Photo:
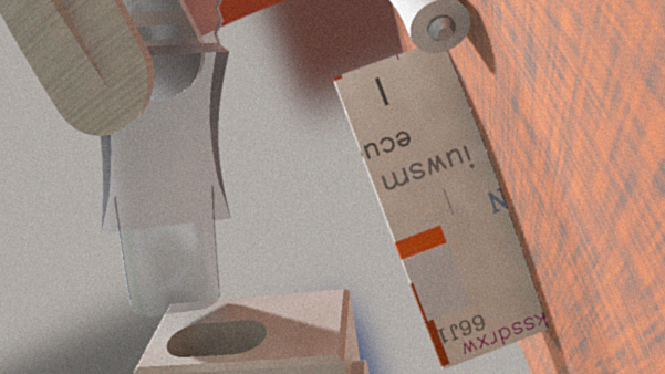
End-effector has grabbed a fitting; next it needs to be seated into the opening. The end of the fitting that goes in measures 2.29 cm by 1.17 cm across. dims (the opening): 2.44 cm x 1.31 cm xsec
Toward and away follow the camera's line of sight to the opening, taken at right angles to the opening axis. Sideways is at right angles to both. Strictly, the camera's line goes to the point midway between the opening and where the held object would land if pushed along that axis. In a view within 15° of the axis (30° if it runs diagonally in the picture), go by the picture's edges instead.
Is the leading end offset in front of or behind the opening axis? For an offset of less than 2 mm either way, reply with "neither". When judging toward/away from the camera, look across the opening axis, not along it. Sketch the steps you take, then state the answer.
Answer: Leading end at [175, 301], opening at [215, 338]
Gap along the axis ≈ 4.0 mm
Pushed straight in, it lands at [180, 314]
Its miss has a component of 33.4 px away from the viewer
Scale that way ≈ 2.14 px/mm
Offset = 33.4 / 2.14 = 15.6 mm
Answer: behind

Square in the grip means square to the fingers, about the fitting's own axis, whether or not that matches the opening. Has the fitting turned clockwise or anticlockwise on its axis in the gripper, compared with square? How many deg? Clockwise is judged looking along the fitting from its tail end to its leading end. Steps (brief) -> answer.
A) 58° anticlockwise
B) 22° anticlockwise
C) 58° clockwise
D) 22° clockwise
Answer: Across its leading end, its midline runs from [133, 307] to [217, 295]
Square in the fingers, that would run from [136, 298] to [216, 304]
So it's rolled about 22° anticlockwise
Answer: B

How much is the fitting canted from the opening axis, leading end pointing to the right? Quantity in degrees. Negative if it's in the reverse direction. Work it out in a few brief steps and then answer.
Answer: Leading end at [175, 301]
50 mm back along its center line: [158, 94]
If it were straight, that would be at [123, 99]
The difference has a component of 35.7 px to the right
At about 4.65 px/mm, that's 35.7 / 4.65 = 7.7 mm
Its tail end leans asin(7.7 / 50) = 9° that way, so its leading end points to the left
Answer: -9

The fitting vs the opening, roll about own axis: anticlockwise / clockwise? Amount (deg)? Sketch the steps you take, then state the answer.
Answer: Across its leading end, its midline runs from [133, 307] to [217, 295]
Matched to the opening, that would run from [136, 298] to [216, 303]
So it's rolled about 22° anticlockwise
Answer: anticlockwise, 22°
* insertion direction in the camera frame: [0.05, 0.86, 0.51]
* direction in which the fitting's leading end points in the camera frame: [-0.10, 0.87, 0.48]
